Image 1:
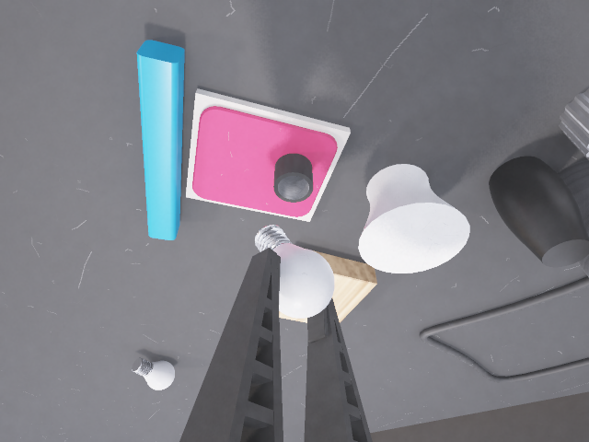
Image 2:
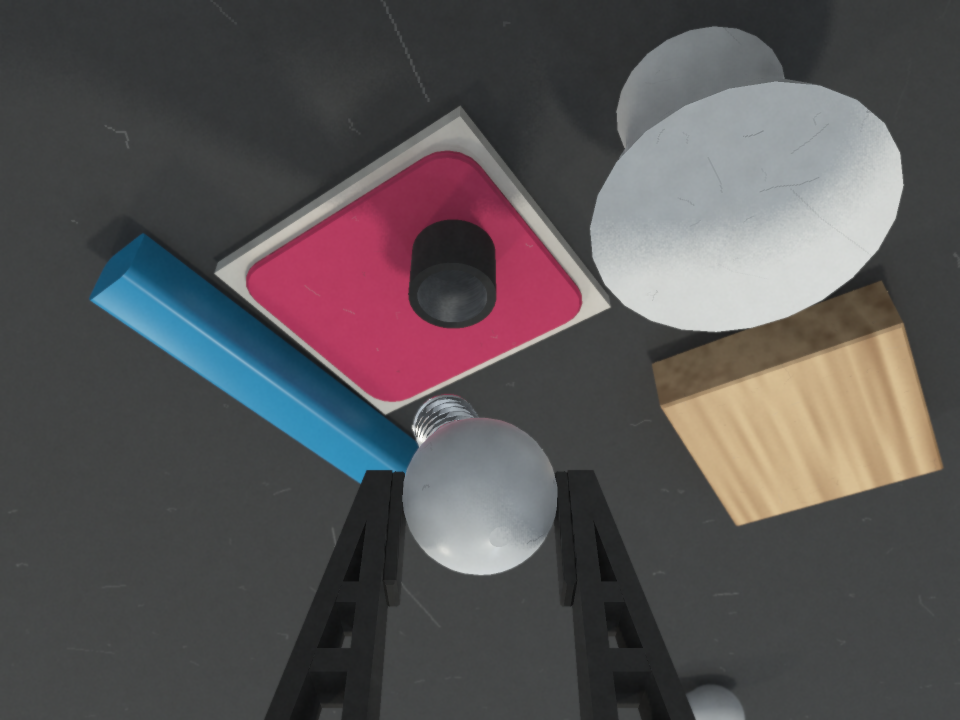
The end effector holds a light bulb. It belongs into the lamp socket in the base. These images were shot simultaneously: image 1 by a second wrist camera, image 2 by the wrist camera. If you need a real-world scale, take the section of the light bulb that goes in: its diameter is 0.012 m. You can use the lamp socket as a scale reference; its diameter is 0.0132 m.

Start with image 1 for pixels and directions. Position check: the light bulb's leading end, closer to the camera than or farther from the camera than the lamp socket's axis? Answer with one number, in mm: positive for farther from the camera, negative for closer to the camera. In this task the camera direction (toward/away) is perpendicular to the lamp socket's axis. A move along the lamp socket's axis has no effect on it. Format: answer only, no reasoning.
7.0
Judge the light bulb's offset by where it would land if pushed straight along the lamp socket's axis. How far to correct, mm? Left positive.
-9.6 mm
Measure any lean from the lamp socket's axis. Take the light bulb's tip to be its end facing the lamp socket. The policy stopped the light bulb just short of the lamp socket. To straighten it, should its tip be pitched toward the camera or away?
Its tip should be pitched toward the camera.
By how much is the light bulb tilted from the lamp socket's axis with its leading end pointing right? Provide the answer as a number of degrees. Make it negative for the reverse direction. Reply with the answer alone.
-28
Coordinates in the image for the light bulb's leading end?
(267, 235)
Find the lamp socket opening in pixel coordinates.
(293, 188)
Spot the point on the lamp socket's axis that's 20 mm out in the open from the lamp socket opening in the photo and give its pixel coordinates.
(293, 222)
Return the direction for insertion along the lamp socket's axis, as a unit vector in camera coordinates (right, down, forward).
[0.00, -0.72, 0.69]
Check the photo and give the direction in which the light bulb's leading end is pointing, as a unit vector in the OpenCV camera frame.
[-0.47, -0.59, 0.66]
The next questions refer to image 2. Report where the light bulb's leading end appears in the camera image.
(444, 422)
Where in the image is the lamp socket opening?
(452, 296)
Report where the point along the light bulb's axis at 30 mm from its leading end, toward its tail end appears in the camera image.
(486, 507)
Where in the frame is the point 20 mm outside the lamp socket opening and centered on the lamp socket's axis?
(449, 374)
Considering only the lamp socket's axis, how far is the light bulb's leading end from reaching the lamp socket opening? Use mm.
20.8 mm
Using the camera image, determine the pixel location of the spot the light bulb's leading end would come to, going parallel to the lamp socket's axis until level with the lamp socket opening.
(447, 341)
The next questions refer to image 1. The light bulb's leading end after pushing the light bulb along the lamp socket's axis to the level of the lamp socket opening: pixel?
(270, 199)
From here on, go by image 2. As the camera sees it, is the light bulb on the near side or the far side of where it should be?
the far side
